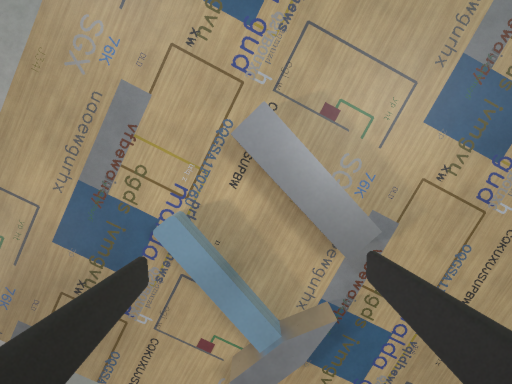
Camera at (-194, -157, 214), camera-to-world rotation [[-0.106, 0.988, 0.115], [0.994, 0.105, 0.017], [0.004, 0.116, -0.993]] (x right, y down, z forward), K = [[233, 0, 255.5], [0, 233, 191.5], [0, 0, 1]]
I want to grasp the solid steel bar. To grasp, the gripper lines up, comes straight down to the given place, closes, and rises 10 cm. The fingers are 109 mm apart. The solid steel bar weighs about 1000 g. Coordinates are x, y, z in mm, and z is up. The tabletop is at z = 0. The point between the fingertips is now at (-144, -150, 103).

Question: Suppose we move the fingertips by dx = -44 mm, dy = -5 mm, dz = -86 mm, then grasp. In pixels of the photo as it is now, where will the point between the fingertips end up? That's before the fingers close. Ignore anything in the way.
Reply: (256, 173)

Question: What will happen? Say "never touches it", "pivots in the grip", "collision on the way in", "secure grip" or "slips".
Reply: collision on the way in

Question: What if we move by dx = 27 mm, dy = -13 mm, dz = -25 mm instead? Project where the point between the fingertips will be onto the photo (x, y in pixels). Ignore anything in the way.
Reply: (231, 288)

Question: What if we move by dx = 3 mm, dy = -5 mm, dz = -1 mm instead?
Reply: (246, 271)

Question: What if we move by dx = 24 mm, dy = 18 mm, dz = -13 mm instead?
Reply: (283, 301)

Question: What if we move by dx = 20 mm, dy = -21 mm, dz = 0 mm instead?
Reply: (212, 300)
